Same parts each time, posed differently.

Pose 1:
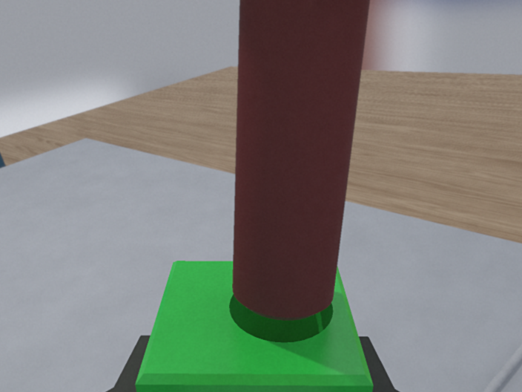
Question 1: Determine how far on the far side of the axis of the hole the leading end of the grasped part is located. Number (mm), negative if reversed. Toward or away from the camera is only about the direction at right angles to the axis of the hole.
0

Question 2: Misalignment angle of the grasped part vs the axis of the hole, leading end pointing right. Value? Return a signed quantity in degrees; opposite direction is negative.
-2
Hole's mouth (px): [280, 305]
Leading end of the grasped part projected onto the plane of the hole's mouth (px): [281, 306]
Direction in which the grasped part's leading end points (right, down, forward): [-0.04, 0.93, 0.36]

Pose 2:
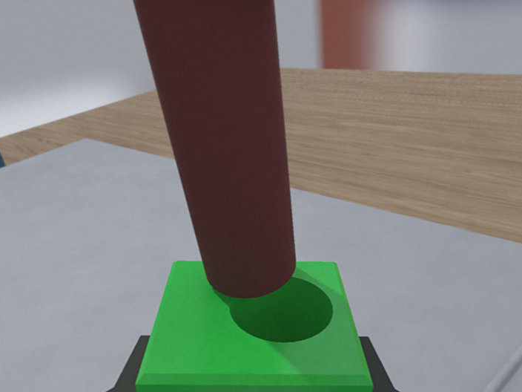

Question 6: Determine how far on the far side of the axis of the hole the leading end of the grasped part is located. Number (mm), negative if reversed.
11

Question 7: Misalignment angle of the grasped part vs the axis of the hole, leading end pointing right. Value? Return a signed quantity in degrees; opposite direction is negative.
7
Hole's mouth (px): [280, 305]
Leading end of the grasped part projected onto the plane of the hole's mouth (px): [251, 276]
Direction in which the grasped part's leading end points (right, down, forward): [0.12, 0.79, 0.61]

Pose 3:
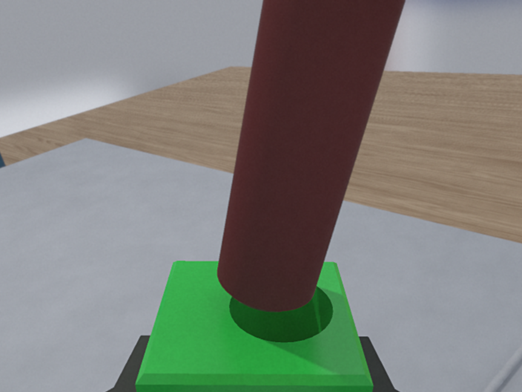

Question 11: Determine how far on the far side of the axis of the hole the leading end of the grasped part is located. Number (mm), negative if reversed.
2

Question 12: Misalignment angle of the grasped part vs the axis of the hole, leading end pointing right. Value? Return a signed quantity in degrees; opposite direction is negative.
-10
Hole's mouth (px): [280, 305]
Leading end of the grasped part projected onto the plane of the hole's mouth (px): [264, 299]
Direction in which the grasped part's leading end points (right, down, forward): [-0.18, 0.86, 0.47]

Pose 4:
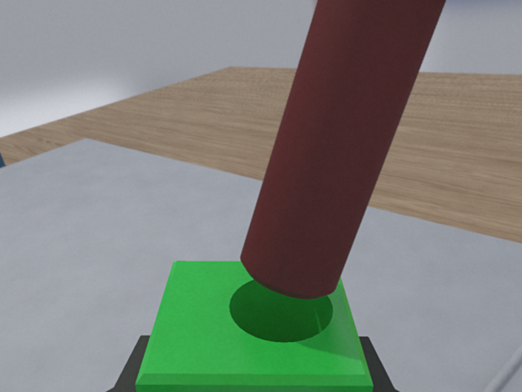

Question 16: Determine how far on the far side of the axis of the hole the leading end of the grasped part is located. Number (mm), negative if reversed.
2

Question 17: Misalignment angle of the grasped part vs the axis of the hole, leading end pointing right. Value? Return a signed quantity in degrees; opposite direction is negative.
-15
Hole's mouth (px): [280, 305]
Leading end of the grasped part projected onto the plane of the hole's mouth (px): [284, 299]
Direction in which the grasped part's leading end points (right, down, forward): [-0.28, 0.92, 0.28]

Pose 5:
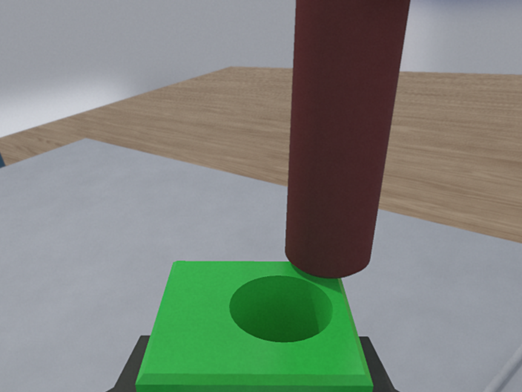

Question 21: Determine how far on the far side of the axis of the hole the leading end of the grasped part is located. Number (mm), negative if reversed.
21

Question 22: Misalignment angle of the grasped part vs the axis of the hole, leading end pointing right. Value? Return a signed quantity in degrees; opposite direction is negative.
0
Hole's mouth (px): [280, 305]
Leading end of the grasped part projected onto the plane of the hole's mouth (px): [326, 259]
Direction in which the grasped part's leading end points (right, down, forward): [0.00, 0.88, 0.47]

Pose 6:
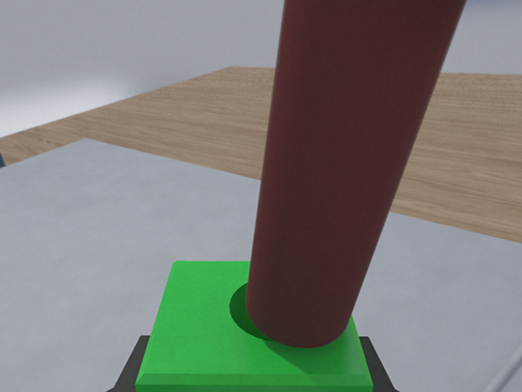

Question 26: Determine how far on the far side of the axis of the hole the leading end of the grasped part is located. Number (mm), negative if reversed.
-4

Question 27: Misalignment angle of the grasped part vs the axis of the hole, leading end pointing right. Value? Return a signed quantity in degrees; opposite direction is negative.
-7
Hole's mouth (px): [280, 305]
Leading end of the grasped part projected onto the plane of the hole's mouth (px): [295, 317]
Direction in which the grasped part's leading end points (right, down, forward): [-0.10, 0.78, 0.61]

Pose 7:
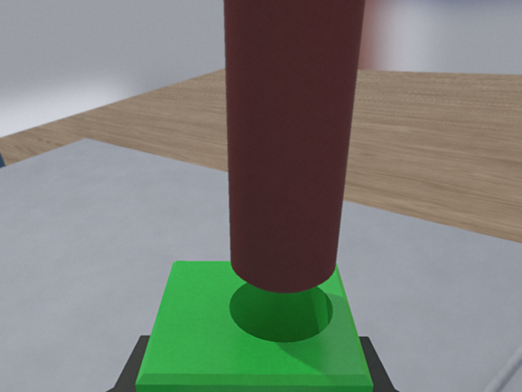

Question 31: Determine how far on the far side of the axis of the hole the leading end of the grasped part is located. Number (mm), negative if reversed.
0

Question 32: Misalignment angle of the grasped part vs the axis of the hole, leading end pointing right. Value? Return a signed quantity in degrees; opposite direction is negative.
0
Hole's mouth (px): [280, 305]
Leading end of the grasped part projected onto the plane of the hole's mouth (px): [280, 305]
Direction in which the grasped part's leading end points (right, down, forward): [0.00, 0.88, 0.47]

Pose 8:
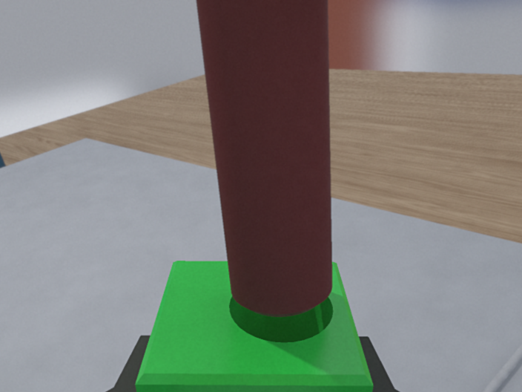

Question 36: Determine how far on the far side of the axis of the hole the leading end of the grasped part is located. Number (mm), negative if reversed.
0

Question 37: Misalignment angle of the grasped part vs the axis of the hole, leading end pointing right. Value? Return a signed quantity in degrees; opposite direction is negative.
5
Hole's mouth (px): [280, 305]
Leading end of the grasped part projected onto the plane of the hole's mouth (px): [281, 305]
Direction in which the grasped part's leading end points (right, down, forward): [0.08, 0.92, 0.38]
